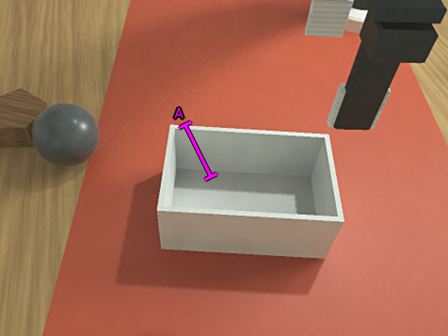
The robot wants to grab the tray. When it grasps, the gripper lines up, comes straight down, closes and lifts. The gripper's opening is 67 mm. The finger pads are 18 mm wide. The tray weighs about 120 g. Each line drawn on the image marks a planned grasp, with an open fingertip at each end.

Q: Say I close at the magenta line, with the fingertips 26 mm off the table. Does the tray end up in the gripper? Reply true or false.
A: true
